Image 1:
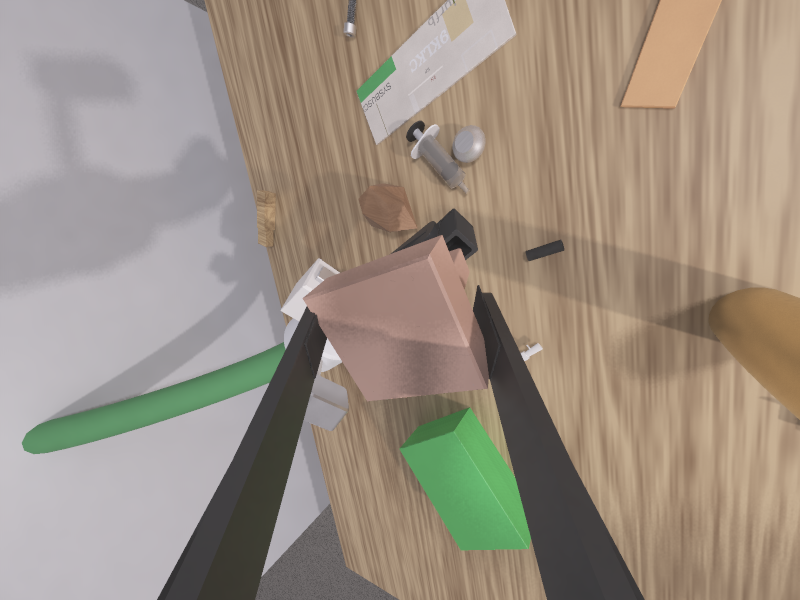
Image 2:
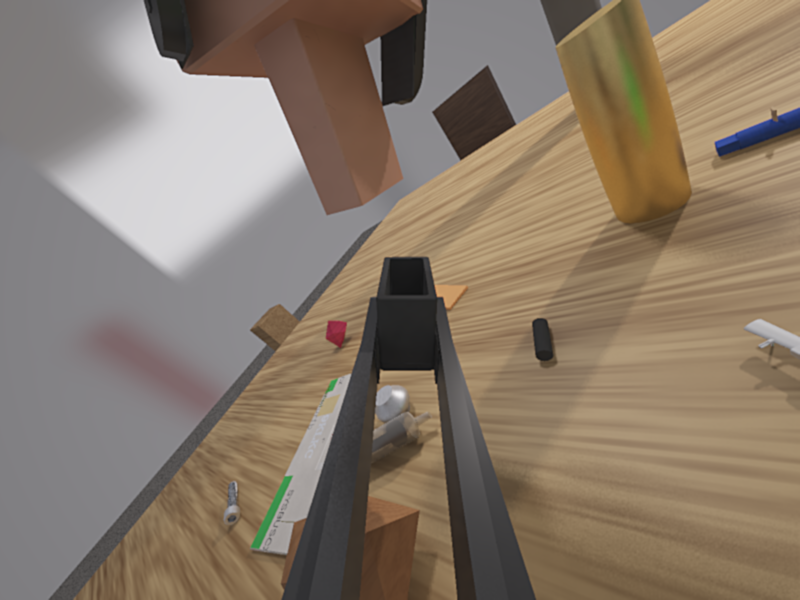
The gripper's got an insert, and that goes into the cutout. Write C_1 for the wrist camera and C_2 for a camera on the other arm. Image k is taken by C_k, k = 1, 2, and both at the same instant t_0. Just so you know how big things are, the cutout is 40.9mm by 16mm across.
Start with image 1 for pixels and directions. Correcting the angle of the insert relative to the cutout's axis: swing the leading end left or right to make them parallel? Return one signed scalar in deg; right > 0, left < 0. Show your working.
Leading end at (431, 271)
50 mm back along its center line: (406, 316)
If it were straight, that would be at (431, 335)
The difference has a component of 24.4 px left
At about 2.26 px/mm, that's 24.4 / 2.26 = 10.8 mm
Its back end leans asin(10.8 / 50) = 12° that way, so its leading end points right
So: -12
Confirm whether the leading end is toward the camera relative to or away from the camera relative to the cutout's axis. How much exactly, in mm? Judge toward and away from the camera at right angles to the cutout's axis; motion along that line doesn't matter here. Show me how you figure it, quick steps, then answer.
Image 1: leading end at (431, 271), cutout at (441, 261)
Image 2: leading end at (368, 195), cutout at (406, 274)
Let g be the gap along the axis, d the offset away from image 1's camera, and s the offset to the right in image 1
s ≈ -6.0 mm
In image 1 it looks 4.9 mm out along the axis: 0.55 g + 0.84 d + 0.02 s = 4.9
In image 2 it looks 30.5 mm out along the axis: 0.93 g - 0.25 d + 0.27 s = 30.5
Solving: g = 30.7 mm, d = -14.1 mm
So: 14.1 mm toward
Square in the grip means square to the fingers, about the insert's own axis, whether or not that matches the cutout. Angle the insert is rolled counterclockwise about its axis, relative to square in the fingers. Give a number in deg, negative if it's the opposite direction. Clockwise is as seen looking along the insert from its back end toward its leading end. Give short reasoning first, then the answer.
Across its leading end, its midline runs from (426, 259) to (437, 282)
Square in the fingers, that would run from (432, 258) to (431, 283)
So it's rolled about 26° counterclockwise
So: +26
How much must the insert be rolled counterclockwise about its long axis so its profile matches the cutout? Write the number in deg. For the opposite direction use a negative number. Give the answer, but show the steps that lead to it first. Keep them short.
Across its leading end, its midline runs from (426, 259) to (437, 282)
Matched to the cutout, that would run from (422, 261) to (441, 280)
So it's rolled about 21° clockwise
So: +21
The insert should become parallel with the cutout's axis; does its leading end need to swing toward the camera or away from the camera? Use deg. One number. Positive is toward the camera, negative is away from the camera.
+11
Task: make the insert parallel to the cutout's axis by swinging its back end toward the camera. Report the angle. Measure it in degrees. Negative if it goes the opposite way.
-11
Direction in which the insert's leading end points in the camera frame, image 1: [0.31, -0.49, 0.81]
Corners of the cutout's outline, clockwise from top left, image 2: (389, 258), (423, 258), (429, 295), (384, 295)
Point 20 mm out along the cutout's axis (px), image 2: (406, 225)
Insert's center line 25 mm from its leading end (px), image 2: (343, 123)
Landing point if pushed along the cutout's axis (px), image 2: (373, 269)
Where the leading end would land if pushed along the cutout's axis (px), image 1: (431, 243)
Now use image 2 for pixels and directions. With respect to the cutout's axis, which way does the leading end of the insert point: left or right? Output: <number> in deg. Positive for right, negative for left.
+17
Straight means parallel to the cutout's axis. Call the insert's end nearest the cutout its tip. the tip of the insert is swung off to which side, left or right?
right
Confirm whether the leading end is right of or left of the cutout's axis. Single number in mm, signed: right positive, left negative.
-14.1
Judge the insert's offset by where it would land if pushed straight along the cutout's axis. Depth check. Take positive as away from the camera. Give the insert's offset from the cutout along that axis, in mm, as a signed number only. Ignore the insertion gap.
+6.2
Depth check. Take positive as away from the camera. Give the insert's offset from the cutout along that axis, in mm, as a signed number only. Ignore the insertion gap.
+6.2
